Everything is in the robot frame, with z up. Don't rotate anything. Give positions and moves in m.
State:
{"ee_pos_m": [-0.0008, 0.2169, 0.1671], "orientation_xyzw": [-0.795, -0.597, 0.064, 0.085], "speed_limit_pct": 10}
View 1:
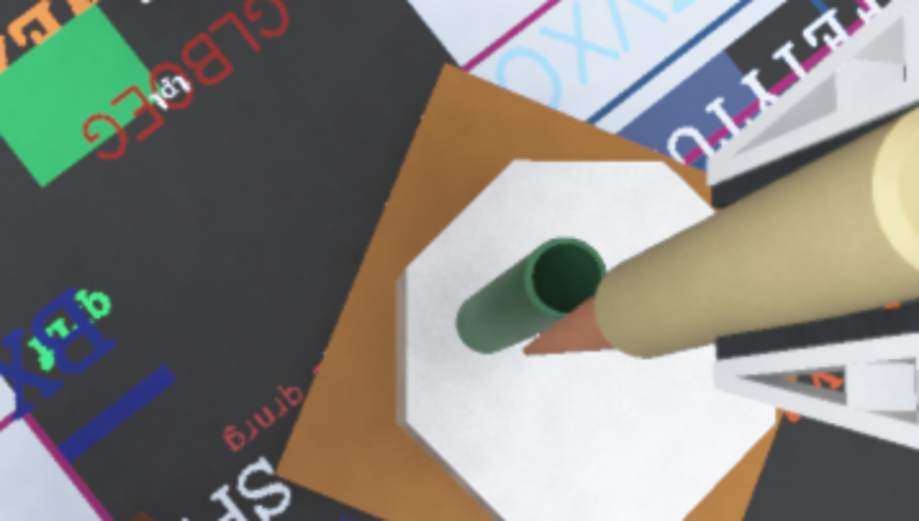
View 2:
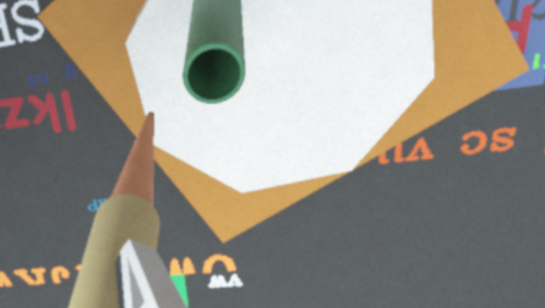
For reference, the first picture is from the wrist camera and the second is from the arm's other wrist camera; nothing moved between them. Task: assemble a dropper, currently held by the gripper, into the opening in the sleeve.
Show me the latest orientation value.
[-0.795, -0.597, 0.064, 0.085]

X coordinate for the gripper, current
-0.0008 m

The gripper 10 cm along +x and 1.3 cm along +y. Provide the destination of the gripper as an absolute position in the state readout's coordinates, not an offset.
[0.0992, 0.2299, 0.1671]
